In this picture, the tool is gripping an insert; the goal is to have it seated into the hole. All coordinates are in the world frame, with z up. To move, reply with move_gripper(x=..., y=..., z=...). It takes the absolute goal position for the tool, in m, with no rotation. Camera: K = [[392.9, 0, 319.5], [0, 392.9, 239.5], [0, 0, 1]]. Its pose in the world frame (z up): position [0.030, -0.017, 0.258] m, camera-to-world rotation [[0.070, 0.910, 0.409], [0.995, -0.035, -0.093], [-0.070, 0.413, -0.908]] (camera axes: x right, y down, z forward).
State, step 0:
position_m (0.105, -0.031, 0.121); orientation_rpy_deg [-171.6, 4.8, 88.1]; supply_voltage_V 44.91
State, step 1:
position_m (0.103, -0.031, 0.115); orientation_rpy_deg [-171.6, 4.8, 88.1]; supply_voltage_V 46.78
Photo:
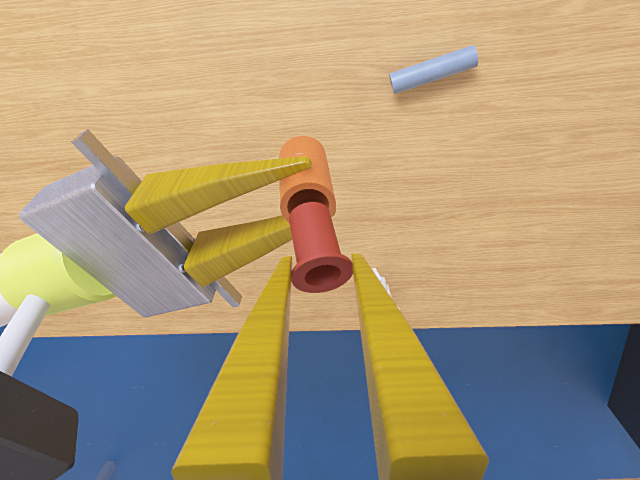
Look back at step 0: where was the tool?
(0.105, -0.031, 0.121)

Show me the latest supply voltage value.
46.78 V
